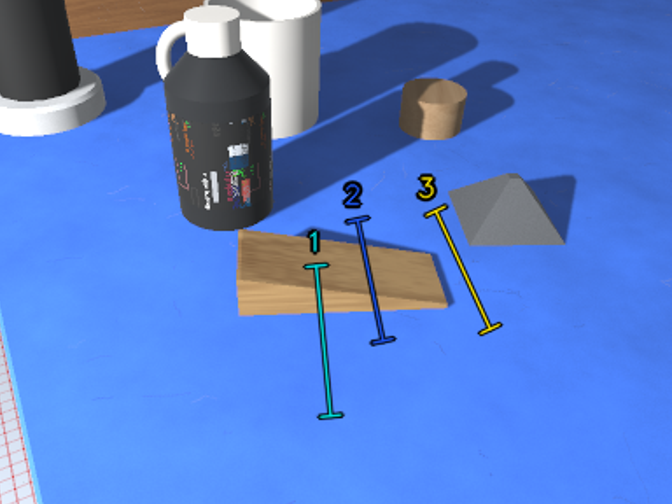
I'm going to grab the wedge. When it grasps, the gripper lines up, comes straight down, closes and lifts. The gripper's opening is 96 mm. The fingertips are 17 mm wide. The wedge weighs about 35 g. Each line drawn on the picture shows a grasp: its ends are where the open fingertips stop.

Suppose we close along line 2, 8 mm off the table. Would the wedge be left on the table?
No
